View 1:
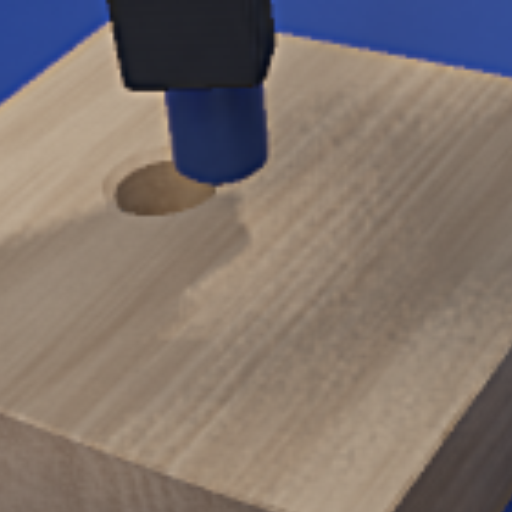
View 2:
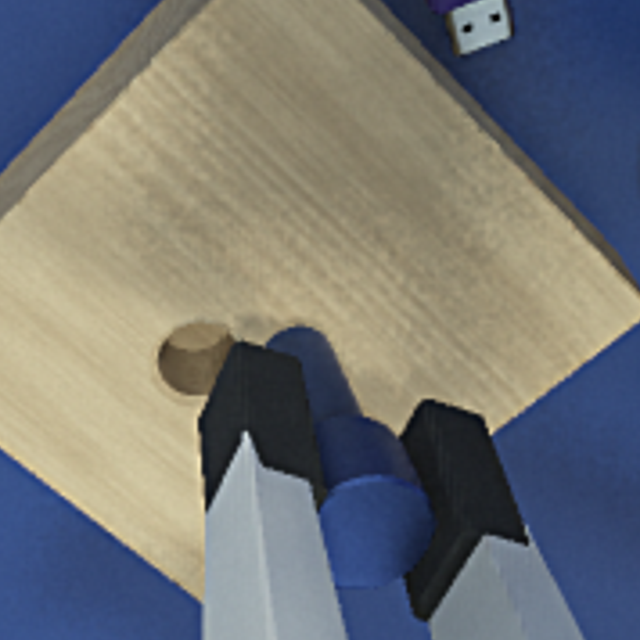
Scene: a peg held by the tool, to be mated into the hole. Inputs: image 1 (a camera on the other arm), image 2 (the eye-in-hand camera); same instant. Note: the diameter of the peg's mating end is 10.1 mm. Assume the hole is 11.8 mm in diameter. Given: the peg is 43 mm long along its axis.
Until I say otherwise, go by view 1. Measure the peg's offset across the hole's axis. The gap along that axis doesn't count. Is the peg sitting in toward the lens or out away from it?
in
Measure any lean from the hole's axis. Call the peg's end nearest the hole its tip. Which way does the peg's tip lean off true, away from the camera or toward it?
Away
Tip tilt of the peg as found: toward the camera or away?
As found, the tip is tilted 5° away from the camera.
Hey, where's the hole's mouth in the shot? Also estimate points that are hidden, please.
[164, 179]
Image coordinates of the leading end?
[221, 161]
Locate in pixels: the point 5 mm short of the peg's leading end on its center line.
[217, 122]
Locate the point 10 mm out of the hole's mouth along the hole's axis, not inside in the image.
[150, 103]
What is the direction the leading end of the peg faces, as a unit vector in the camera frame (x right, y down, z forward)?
[0.04, 0.82, 0.58]
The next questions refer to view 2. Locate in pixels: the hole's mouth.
[199, 364]
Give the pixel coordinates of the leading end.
[294, 357]
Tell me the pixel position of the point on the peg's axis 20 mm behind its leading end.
[325, 432]
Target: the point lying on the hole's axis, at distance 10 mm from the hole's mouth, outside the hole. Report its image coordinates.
[202, 400]
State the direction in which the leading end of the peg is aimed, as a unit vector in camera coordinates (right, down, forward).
[-0.04, -0.58, 0.82]
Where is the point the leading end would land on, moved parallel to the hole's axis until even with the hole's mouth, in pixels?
[288, 327]
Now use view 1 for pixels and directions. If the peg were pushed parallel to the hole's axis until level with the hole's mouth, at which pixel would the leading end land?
[232, 227]
